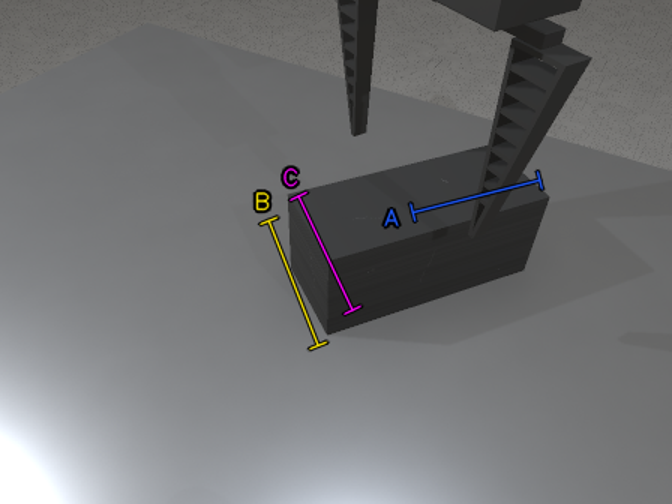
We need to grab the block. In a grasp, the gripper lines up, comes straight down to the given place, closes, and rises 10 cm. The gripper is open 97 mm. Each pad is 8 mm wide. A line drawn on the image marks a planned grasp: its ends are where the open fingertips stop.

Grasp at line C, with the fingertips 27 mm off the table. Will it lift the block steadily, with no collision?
Yes.
